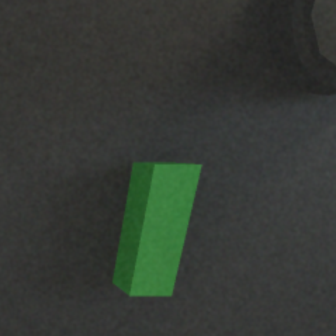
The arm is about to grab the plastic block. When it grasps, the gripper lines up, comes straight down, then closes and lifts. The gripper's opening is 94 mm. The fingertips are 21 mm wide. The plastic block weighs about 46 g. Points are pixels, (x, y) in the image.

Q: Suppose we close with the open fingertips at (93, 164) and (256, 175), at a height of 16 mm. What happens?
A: It's held firmly, and lifts cleanly.
